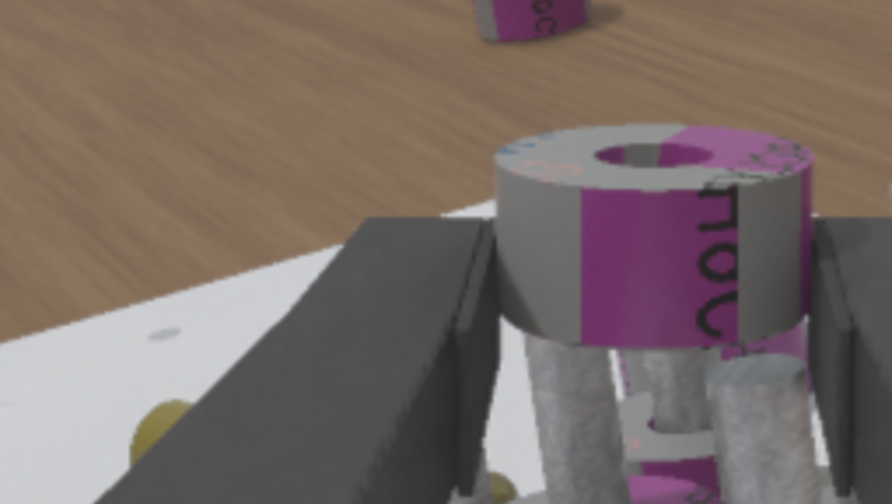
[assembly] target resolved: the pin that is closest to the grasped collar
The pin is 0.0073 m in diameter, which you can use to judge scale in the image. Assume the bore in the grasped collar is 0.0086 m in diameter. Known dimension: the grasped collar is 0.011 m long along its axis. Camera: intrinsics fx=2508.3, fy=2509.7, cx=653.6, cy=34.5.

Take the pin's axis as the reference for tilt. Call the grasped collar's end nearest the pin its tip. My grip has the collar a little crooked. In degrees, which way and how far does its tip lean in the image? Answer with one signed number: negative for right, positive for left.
8°
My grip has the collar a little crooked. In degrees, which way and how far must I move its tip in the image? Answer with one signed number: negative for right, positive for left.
-8°
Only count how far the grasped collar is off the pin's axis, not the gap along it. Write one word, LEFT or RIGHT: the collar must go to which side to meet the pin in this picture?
RIGHT
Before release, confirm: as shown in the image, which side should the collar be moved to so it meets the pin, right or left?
Right
